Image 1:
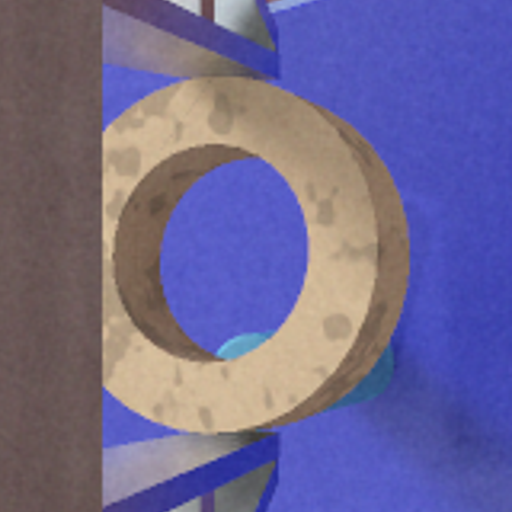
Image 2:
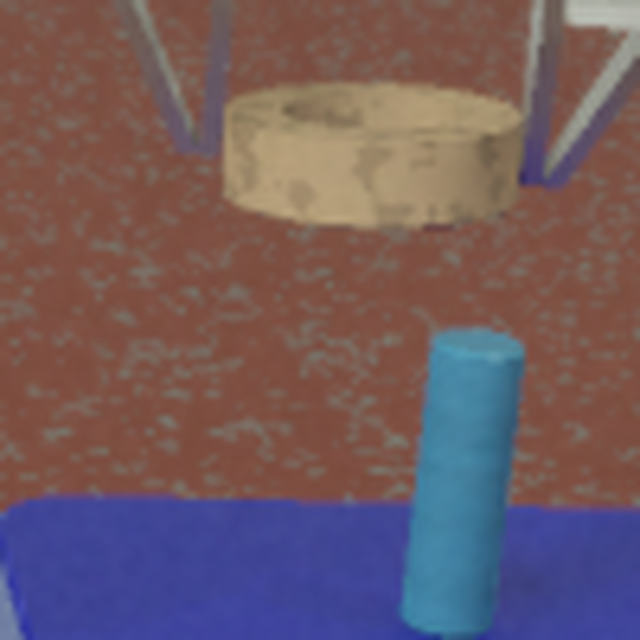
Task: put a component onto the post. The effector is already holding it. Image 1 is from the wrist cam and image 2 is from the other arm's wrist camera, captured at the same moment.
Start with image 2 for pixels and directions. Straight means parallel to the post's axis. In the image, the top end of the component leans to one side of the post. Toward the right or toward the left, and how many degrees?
Toward the left, 4°

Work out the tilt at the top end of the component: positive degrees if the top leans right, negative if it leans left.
-4°

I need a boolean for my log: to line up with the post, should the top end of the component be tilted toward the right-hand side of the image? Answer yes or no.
yes

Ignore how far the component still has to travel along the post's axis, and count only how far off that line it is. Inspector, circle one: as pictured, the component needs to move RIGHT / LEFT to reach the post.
Right

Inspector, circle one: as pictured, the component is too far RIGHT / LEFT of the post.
Left

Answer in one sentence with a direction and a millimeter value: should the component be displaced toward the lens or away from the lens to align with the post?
It should be displaced 3.7 mm toward the lens.
